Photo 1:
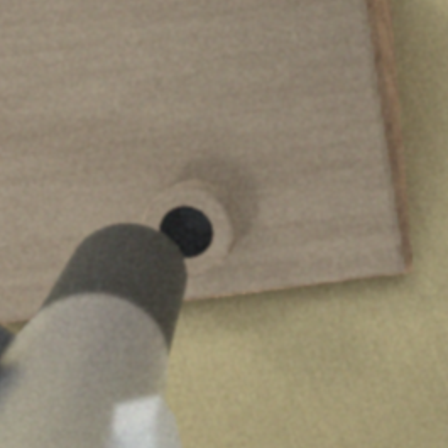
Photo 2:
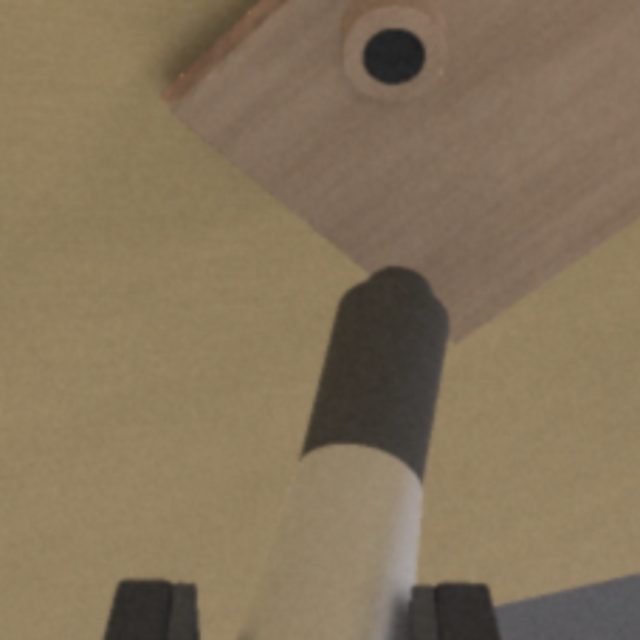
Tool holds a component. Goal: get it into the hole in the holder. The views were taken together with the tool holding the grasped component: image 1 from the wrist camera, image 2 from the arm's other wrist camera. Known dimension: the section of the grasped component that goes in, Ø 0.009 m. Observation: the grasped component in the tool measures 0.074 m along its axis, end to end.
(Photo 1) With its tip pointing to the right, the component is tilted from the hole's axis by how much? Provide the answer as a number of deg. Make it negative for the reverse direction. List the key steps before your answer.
Tip at (133, 264)
30 mm back along its center line: (95, 354)
If it were straight, that would be at (38, 341)
The difference has a component of 53.9 px to the right
At about 9.78 px/mm, that's 53.9 / 9.78 = 5.5 mm
Its rear end leans asin(5.5 / 30) = 11° that way, so its tip points to the left
Answer: -11
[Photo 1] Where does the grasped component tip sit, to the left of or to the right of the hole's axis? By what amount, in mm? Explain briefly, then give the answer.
Tip at (133, 264), hole at (186, 232)
Gap along the axis ≈ 42.3 mm
Pushed straight in, it lands at (215, 197)
Its miss has a component of 31.7 px to the right
Scale that way ≈ 5.99 px/mm
Offset = 31.7 / 5.99 = 5.3 mm
Answer: 5.3 mm right
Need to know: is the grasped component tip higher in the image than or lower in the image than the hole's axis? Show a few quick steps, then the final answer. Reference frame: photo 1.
Tip at (133, 264), hole at (186, 232)
Gap along the axis ≈ 42.3 mm
Pushed straight in, it lands at (215, 197)
Its miss has a component of 34.7 px toward the top of the picture
Scale that way ≈ 5.8 px/mm
Offset = 34.7 / 5.8 = 6.0 mm
Answer: Higher
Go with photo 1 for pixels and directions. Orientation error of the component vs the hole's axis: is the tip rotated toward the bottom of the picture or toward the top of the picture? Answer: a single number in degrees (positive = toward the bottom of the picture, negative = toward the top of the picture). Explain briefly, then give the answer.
Tip at (133, 264)
30 mm back along its center line: (95, 354)
If it were straight, that would be at (38, 341)
The difference has a component of 15.6 px toward the bottom of the picture
At about 9.24 px/mm, that's 15.6 / 9.24 = 1.7 mm
Its rear end leans asin(1.7 / 30) = 3° that way, so its tip points toward the top of the picture
Answer: -3
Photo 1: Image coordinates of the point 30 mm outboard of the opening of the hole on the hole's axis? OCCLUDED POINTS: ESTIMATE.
(127, 282)
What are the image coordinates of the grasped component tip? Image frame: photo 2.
(399, 291)
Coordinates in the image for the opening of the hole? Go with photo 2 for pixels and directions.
(393, 56)
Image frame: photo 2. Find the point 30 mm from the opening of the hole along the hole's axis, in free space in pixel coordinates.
(402, 181)
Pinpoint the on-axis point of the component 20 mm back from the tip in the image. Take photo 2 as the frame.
(374, 408)
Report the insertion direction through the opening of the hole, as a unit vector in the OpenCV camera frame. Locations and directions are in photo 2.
[0.00, -0.72, 0.69]
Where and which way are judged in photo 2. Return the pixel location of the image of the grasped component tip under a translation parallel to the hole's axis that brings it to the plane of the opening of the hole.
(388, 105)
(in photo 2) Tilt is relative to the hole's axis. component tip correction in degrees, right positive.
-11
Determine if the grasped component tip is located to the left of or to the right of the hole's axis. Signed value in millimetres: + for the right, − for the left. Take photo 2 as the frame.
-1.2
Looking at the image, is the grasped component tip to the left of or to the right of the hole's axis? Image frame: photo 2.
Left
